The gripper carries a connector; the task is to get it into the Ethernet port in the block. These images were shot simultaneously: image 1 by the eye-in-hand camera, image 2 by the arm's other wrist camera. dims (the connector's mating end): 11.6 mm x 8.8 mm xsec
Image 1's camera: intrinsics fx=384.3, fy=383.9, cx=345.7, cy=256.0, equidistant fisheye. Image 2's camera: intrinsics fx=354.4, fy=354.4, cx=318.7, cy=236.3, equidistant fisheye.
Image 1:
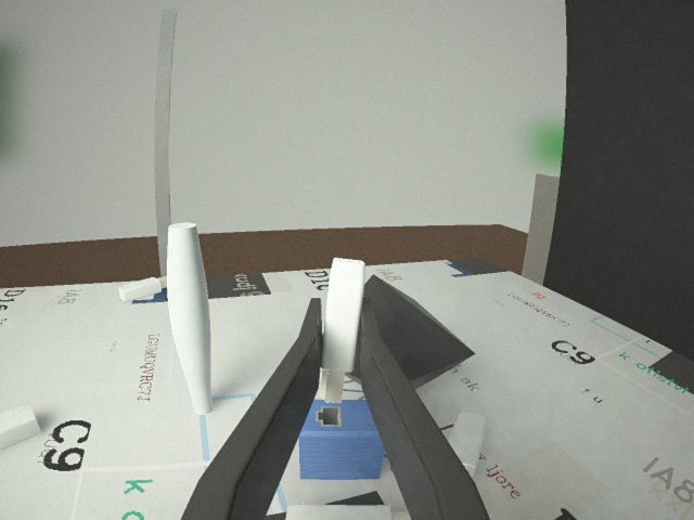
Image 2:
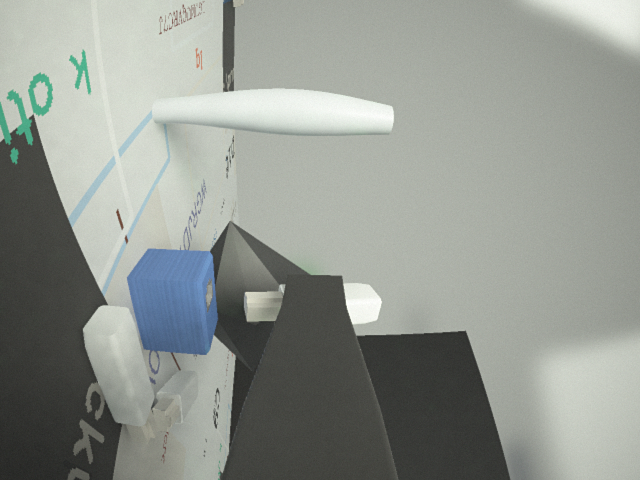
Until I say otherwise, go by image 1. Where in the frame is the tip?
(333, 396)
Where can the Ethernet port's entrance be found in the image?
(330, 416)
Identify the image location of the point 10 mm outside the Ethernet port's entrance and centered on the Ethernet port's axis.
(331, 399)
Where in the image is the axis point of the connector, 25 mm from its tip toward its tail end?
(339, 340)
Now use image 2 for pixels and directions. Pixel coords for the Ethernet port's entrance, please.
(209, 295)
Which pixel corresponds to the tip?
(245, 306)
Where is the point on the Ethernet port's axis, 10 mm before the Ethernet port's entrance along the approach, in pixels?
(232, 296)
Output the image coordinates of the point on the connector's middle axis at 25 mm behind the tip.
(304, 305)
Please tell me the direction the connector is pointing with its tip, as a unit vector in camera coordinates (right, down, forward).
[-0.95, -0.02, -0.31]
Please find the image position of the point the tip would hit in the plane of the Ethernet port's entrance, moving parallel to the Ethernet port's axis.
(206, 304)
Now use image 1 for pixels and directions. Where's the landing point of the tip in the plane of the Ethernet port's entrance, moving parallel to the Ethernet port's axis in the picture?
(331, 425)
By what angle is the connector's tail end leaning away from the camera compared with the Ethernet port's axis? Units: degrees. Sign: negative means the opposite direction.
11
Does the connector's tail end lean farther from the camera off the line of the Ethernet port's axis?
yes
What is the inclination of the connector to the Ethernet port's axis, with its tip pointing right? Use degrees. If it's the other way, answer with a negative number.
-4
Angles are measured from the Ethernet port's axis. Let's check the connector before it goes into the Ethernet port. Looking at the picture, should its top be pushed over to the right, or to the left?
Left
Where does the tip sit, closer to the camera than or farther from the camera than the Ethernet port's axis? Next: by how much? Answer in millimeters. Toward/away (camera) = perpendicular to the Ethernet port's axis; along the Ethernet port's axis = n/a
6.3 mm closer
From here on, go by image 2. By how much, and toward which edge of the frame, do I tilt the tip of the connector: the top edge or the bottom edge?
3° toward the top edge
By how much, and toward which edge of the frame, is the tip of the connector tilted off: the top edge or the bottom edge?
3° toward the bottom edge
